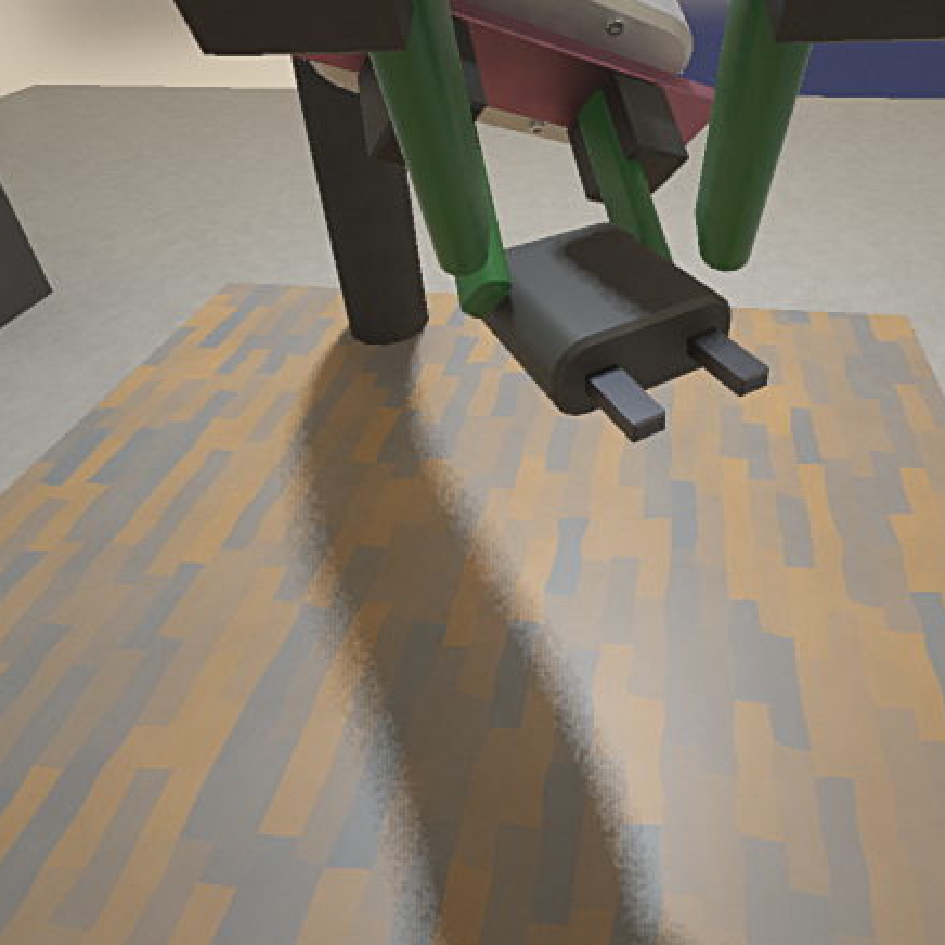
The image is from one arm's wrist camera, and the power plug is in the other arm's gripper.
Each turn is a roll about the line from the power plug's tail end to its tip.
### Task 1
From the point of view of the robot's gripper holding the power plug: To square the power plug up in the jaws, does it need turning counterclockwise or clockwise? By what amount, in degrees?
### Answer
23° counterclockwise
